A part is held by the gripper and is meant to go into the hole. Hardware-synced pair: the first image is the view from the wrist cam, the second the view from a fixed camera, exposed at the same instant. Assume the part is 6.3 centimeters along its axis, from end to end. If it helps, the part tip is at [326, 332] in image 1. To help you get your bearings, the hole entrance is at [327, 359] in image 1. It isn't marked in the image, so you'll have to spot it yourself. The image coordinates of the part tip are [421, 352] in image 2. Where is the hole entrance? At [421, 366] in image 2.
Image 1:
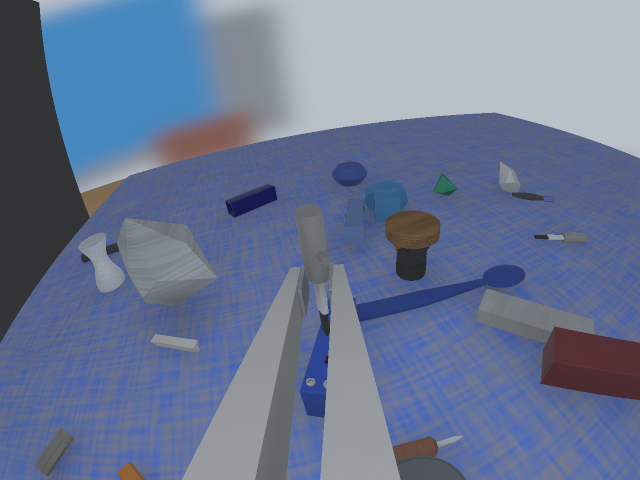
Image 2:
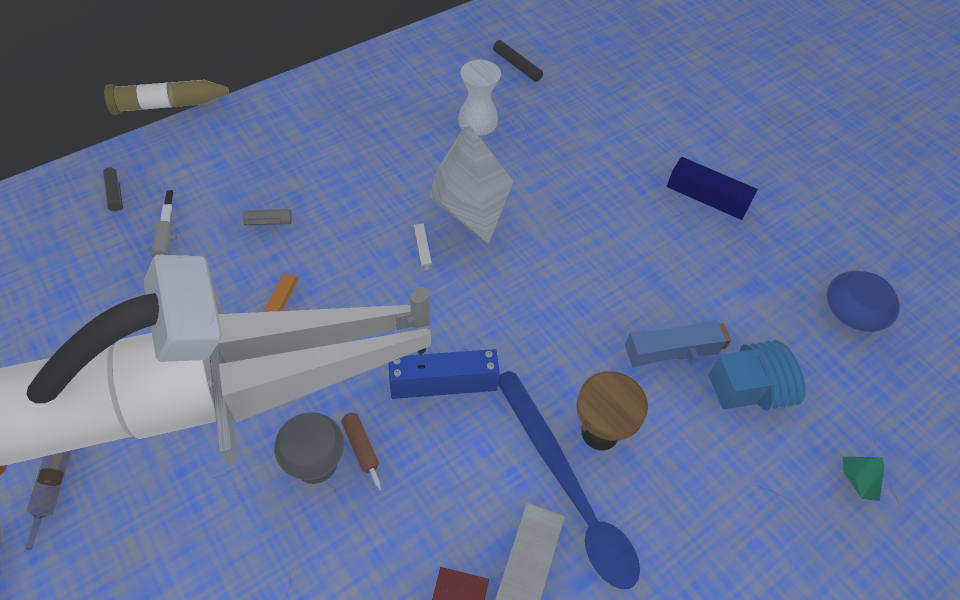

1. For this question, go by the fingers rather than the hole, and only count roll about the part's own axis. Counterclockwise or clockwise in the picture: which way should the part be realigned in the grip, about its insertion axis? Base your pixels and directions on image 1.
clockwise
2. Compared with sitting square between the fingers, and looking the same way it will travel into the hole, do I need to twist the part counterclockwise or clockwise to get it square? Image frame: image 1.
clockwise
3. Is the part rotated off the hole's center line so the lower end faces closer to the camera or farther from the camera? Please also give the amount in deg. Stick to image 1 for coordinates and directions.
0°
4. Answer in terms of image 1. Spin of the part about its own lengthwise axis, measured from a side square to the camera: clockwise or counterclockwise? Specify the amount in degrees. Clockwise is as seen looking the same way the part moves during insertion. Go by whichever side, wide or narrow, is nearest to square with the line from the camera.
Unclear from this view: somewhere between 12° counterclockwise and 46° counterclockwise. A closer look or another angle would help.
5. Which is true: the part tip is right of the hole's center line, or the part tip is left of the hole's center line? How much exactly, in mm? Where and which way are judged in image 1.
1.5 mm right
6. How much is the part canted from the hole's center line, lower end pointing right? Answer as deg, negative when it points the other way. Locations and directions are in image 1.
0
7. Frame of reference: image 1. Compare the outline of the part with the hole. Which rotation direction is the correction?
Clockwise
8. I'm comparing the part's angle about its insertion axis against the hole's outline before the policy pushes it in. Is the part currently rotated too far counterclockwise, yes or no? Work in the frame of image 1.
Yes.
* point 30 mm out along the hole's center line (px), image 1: [321, 319]
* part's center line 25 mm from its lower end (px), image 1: [320, 292]
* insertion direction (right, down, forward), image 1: [0.12, 0.87, 0.48]
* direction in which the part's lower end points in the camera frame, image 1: [0.12, 0.87, 0.48]
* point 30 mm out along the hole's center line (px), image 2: [420, 342]
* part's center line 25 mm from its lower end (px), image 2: [421, 331]
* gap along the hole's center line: 20.6 mm
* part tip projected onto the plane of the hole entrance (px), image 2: [422, 368]
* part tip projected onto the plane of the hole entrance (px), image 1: [330, 358]
